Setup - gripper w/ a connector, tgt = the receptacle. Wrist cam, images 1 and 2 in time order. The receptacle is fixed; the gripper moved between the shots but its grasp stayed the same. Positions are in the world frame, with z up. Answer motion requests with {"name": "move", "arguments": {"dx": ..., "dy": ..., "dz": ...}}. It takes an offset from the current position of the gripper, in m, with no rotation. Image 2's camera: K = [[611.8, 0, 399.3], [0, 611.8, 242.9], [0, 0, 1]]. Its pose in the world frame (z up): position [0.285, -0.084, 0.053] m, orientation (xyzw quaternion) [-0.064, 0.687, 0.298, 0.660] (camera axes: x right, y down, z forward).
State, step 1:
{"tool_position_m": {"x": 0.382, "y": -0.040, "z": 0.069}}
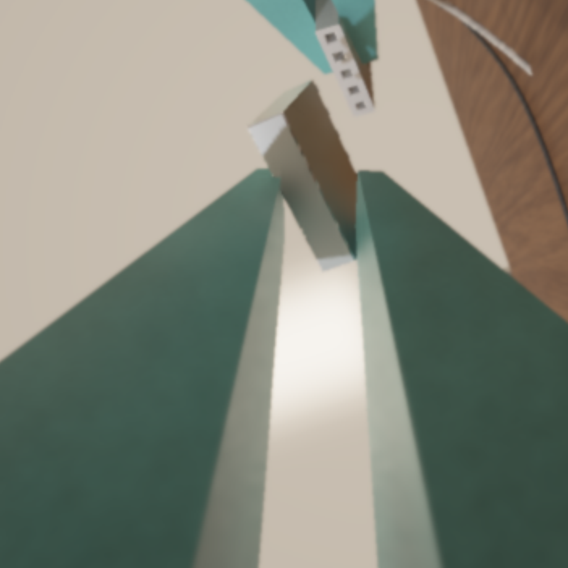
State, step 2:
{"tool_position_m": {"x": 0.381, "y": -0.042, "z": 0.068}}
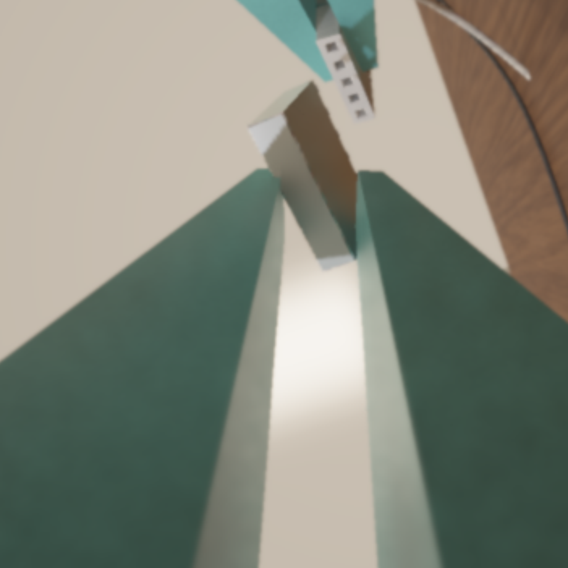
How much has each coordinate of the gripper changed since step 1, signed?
{"x": -0.001, "y": -0.002, "z": -0.001}
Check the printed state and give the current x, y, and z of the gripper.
{"x": 0.381, "y": -0.042, "z": 0.068}
